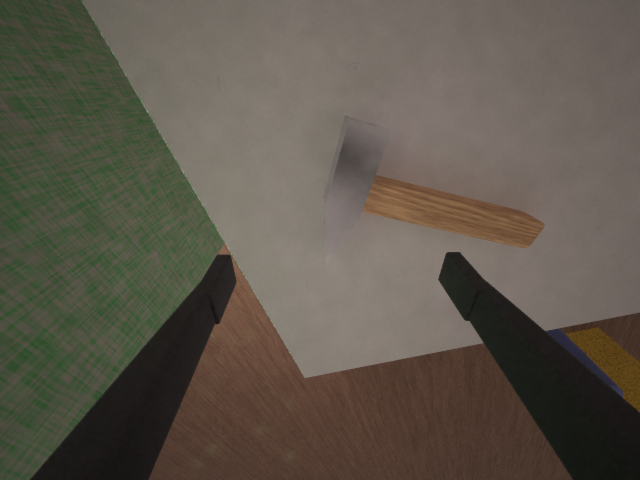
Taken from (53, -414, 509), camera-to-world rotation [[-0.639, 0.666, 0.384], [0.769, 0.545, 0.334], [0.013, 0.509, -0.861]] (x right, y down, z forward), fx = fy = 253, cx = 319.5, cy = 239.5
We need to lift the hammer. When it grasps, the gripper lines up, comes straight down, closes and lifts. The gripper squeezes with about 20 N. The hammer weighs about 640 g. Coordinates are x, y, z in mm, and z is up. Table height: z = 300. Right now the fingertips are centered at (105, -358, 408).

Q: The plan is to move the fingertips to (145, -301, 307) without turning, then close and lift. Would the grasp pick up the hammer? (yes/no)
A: no

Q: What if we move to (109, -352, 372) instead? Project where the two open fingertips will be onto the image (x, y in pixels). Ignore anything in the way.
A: (255, 244) and (417, 242)

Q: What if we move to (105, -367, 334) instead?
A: (251, 202) and (391, 200)

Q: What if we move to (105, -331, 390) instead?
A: (282, 273) and (455, 271)

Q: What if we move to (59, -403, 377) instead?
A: (218, 119) and (436, 117)

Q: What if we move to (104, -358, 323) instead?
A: (265, 202) and (396, 201)

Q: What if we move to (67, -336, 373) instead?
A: (317, 211) and (492, 209)
